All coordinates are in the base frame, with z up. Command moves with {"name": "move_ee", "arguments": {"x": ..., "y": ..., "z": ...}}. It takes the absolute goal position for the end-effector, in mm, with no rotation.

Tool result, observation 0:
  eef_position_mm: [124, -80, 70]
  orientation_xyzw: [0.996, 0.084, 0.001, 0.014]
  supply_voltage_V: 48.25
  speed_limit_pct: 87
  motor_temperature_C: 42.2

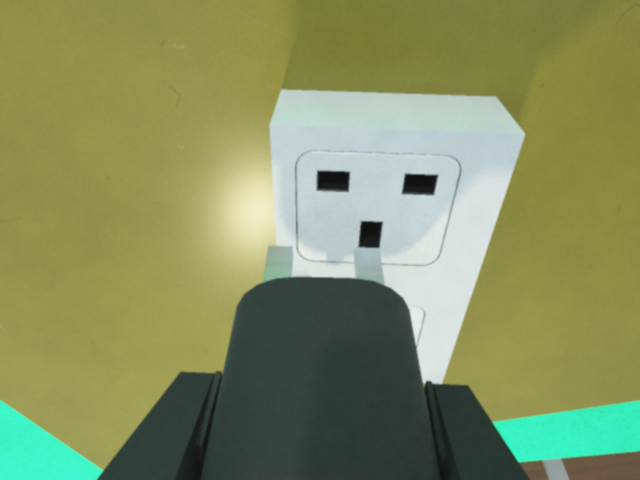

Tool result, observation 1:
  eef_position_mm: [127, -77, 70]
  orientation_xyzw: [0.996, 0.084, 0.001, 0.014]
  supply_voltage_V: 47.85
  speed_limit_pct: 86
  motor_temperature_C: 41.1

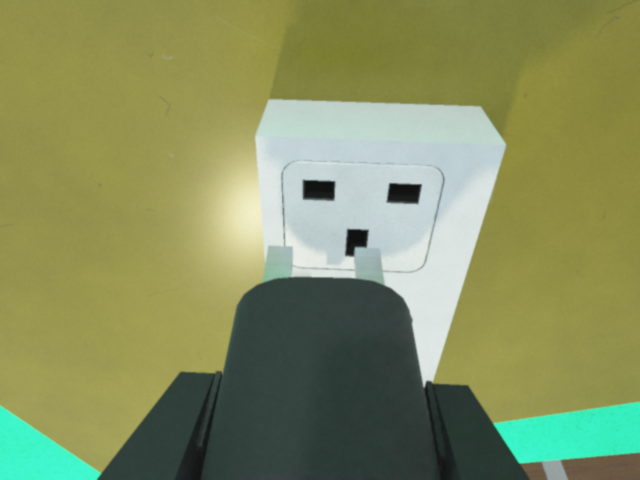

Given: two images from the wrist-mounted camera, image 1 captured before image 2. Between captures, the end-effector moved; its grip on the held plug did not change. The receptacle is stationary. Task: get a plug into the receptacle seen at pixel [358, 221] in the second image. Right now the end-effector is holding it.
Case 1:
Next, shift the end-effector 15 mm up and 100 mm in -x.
{"name": "move_ee", "arguments": {"x": 27, "y": -77, "z": 85}}
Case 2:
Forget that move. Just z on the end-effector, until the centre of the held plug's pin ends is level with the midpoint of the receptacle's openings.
{"name": "move_ee", "arguments": {"x": 127, "y": -77, "z": 60}}
